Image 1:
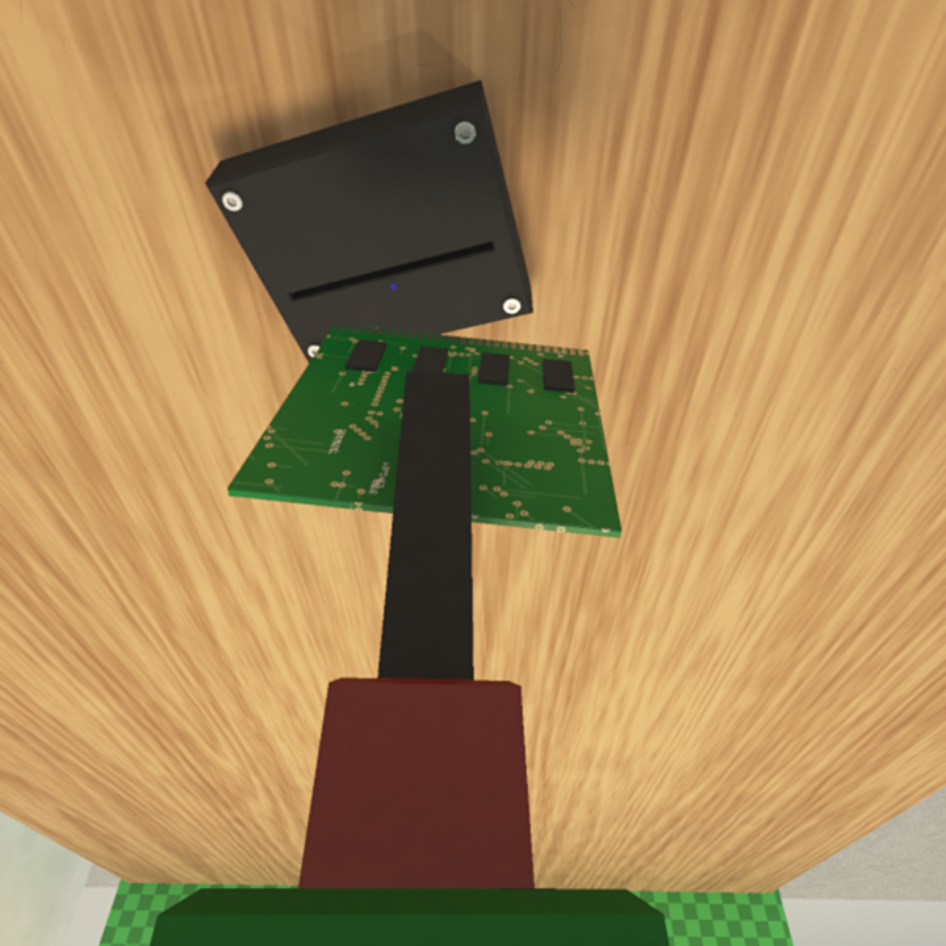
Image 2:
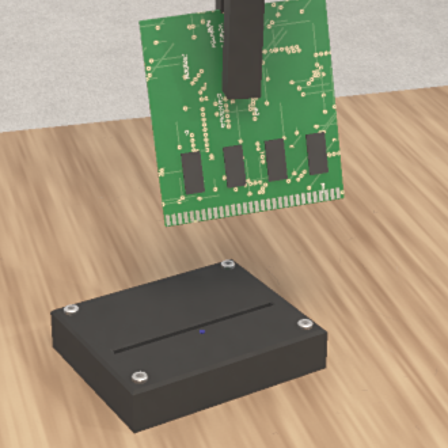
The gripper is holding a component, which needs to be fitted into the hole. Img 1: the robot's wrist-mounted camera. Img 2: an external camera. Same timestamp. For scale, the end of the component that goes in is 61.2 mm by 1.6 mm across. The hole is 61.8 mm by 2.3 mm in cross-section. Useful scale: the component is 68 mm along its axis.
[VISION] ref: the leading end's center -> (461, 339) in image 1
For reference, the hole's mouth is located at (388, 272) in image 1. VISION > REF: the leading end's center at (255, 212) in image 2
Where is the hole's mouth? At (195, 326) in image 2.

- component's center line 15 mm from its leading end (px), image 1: (455, 366)
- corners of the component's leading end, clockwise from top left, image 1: (339, 323), (584, 349), (583, 355), (339, 330)
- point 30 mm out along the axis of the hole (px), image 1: (376, 334)
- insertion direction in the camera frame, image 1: [0.01, -0.73, 0.68]
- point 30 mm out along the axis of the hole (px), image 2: (194, 247)
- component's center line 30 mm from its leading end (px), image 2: (245, 124)
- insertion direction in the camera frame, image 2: [0.01, 0.90, 0.44]
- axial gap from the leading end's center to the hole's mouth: 38.0 mm
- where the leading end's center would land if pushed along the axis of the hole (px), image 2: (253, 311)
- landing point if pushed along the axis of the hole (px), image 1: (464, 259)
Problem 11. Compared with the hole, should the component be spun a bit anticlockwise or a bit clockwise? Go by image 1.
anticlockwise
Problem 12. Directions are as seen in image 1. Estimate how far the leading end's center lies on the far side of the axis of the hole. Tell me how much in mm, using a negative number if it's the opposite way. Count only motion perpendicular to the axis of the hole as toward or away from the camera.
-7.8
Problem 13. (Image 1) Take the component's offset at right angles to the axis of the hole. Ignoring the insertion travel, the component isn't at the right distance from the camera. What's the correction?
Move it farther from the camera.
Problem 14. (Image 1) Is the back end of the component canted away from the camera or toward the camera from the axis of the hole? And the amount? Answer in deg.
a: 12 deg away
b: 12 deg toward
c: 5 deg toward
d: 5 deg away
b
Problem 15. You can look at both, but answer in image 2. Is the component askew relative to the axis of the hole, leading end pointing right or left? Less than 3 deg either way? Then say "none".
right
